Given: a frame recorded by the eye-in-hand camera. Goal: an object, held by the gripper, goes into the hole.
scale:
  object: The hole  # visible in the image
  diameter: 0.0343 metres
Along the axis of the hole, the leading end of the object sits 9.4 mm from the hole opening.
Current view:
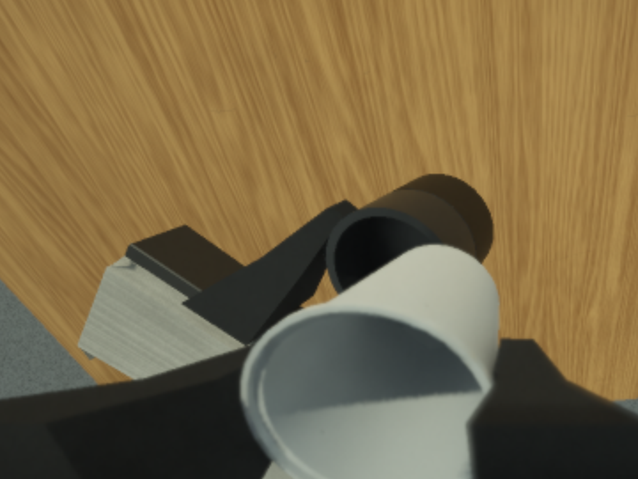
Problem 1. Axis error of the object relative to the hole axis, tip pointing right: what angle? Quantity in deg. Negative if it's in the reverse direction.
-5

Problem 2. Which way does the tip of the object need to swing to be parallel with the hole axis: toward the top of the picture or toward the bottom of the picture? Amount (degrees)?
1° up

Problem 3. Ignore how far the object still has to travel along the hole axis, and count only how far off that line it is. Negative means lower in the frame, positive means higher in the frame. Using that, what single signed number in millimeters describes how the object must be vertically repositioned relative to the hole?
+4.0 mm
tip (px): (442,301)
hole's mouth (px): (391,274)
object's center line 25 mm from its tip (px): (420,340)
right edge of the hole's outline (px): (448,276)
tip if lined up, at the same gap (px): (378,286)
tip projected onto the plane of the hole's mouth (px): (451,288)
